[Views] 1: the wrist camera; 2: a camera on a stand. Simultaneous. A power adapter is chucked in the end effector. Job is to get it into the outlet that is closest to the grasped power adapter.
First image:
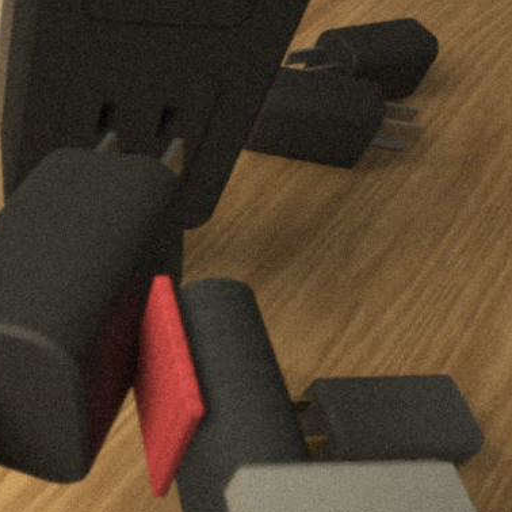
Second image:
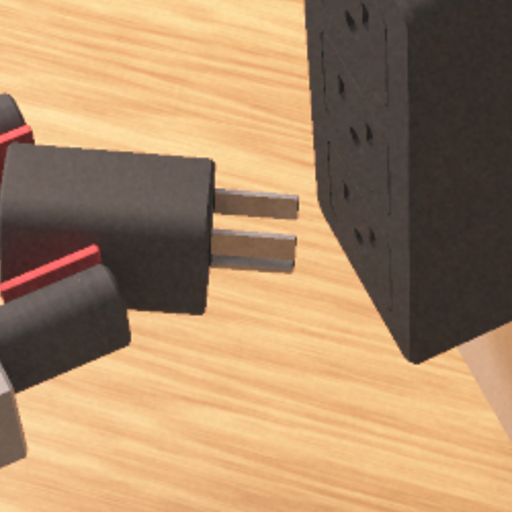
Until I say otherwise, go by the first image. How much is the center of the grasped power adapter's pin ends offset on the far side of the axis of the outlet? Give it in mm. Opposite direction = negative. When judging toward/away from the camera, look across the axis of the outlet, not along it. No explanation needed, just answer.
-4.4
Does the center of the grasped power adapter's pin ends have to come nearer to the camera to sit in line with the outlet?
No
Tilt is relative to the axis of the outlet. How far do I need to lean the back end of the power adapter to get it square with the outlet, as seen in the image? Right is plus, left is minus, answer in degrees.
25°
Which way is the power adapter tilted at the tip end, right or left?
Right
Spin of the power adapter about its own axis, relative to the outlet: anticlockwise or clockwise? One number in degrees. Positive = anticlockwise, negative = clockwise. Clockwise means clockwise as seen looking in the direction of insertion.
+16
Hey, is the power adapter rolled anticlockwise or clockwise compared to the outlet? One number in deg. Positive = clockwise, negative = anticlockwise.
-16
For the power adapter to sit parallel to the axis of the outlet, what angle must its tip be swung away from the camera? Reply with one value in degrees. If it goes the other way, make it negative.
-17
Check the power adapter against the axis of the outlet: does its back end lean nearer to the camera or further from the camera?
Nearer
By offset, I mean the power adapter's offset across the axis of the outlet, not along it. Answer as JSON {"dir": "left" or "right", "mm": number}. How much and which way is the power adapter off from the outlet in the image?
{"dir": "right", "mm": 1.6}
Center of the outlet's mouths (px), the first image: [130, 140]
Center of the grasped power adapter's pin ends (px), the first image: [146, 173]
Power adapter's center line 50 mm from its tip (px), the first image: [37, 341]
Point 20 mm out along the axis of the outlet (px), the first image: [144, 207]
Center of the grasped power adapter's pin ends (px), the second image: [296, 244]
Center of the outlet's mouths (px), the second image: [360, 227]
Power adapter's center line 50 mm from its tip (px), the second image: [67, 226]
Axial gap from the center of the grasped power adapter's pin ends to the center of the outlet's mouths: 15.5 mm
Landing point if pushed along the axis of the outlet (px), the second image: [359, 216]
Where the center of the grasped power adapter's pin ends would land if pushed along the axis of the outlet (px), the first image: [134, 122]
